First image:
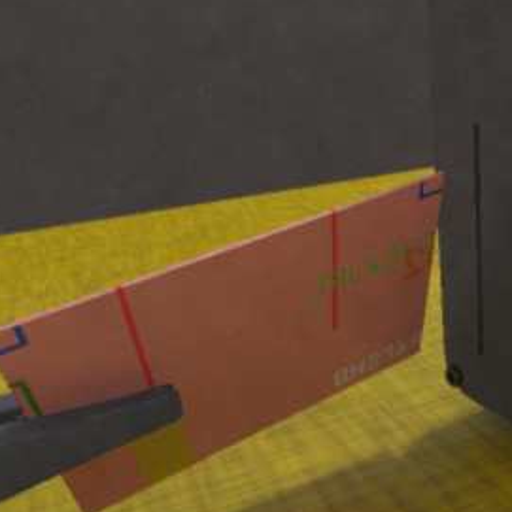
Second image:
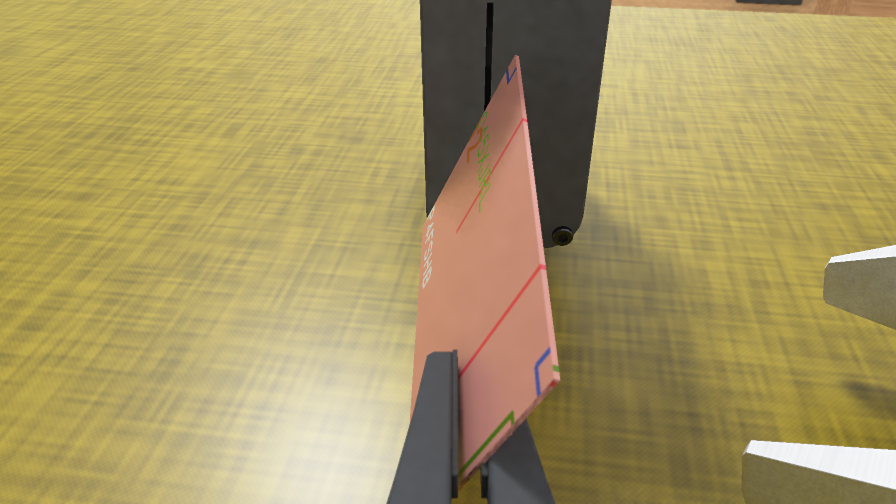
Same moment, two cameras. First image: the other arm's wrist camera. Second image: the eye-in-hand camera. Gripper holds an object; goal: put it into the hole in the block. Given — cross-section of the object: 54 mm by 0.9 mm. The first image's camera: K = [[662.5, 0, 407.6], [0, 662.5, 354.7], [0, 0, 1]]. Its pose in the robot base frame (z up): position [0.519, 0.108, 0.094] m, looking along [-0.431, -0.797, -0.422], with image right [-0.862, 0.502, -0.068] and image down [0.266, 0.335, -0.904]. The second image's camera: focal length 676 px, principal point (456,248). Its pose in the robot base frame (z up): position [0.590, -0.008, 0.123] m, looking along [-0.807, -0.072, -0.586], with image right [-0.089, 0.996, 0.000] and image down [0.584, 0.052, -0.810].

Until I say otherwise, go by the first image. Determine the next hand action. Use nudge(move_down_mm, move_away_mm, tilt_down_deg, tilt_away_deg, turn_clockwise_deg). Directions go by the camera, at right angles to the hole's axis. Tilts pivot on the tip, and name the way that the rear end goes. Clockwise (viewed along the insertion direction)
nudge(-2.3, -6.7, -6, -3, -24)
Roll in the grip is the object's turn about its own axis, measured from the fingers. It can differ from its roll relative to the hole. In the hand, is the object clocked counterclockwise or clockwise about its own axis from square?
clockwise
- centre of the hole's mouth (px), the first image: (478,248)
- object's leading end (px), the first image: (430,272)
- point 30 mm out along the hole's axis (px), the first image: (369,279)
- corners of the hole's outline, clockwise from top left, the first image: (473,127), (478,128), (483,353), (479,351)
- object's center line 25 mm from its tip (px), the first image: (338,312)
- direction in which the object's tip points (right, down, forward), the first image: [0.80, -0.40, 0.44]
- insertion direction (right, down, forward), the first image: [0.81, -0.29, 0.50]
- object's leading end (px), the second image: (465,149)
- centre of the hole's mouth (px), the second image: (487,113)
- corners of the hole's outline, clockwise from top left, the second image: (486,6), (493,6), (487,203), (481,203)
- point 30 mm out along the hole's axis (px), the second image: (492,173)
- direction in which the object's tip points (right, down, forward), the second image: [0.01, -0.68, 0.73]
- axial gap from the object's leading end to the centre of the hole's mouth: 10.3 mm
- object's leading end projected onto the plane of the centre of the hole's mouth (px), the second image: (465,130)
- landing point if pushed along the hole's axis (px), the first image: (464,262)
